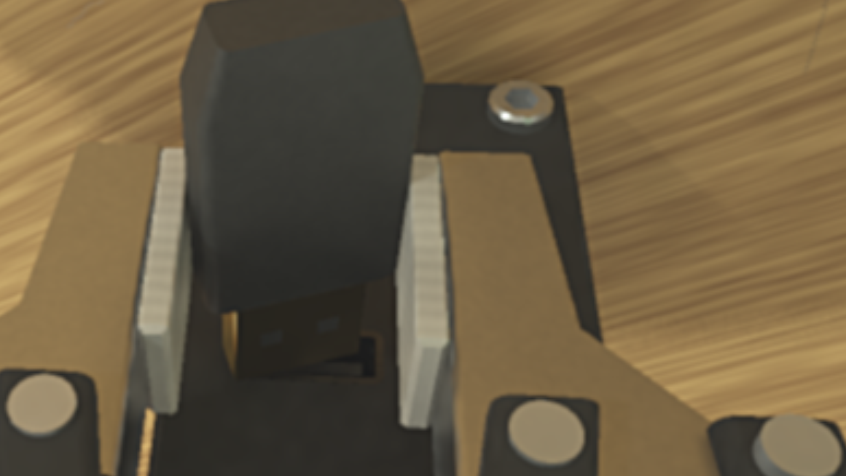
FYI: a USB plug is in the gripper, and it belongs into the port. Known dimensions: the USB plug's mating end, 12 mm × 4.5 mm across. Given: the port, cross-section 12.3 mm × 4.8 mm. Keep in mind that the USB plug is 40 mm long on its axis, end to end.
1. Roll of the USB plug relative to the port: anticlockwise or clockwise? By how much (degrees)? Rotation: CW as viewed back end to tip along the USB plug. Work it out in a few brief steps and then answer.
Across its tip, its midline runs from (229, 364) to (351, 335)
Matched to the port, that would run from (226, 346) to (355, 352)
So it's rolled about 20° anticlockwise
Answer: Anticlockwise, 20°
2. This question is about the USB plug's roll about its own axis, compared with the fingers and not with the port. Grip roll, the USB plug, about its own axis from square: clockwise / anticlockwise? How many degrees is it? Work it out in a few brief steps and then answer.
Across its tip, its midline runs from (229, 364) to (351, 335)
Square in the fingers, that would run from (226, 346) to (355, 352)
So it's rolled about 20° anticlockwise
Answer: Anticlockwise, 20°
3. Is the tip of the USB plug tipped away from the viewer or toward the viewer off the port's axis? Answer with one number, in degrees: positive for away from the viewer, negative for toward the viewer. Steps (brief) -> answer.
Tip at (290, 349)
30 mm back along its center line: (299, 113)
If it were straight, that would be at (300, 117)
The difference has a component of 4.0 px away from the viewer
At about 9.29 px/mm, that's 4.0 / 9.29 = 0.4 mm
Its back end leans asin(0.4 / 30) = 1° that way, so its tip points toward the viewer
Answer: -1
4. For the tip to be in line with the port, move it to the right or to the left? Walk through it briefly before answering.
Tip at (290, 349), port at (310, 354)
Gap along the axis ≈ 1.0 mm
Pushed straight in, it lands at (290, 355)
Its miss has a component of 20.2 px to the left
Scale that way ≈ 10.64 px/mm
Offset = 20.2 / 10.64 = 1.9 mm
Answer: Right
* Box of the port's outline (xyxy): [244, 331, 376, 378]
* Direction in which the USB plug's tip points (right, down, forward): [0.07, 0.64, 0.77]
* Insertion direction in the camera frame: [0.07, 0.63, 0.78]
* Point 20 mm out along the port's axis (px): (319, 213)
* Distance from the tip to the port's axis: 1.9 mm
